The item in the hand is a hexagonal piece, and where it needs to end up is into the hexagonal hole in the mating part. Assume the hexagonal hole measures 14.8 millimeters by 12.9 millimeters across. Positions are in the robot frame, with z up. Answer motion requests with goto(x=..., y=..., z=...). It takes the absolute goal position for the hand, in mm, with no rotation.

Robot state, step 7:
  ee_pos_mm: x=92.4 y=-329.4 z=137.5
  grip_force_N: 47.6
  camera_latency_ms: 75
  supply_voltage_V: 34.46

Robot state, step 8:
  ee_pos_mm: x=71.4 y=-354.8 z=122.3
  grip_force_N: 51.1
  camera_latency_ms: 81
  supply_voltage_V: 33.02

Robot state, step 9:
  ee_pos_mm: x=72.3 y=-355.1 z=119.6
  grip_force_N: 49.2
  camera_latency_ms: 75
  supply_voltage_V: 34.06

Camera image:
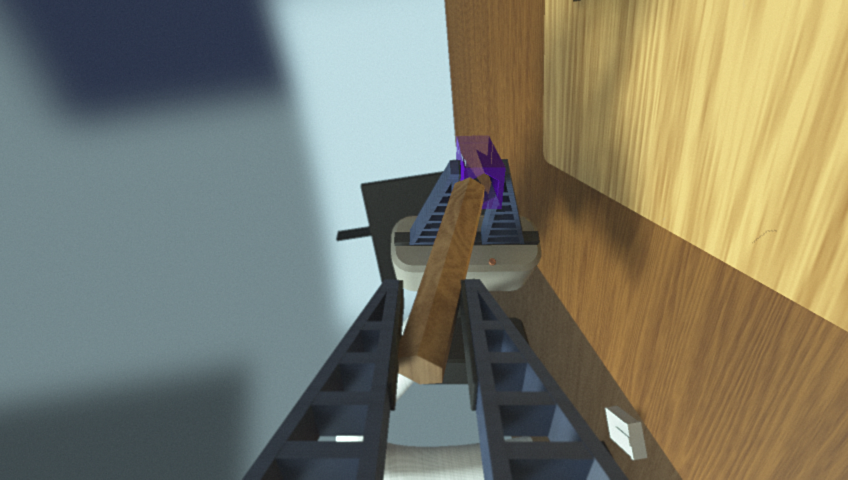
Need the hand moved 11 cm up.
goto(x=72.3, y=-355.1, z=229.6)
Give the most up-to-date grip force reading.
49.2 N
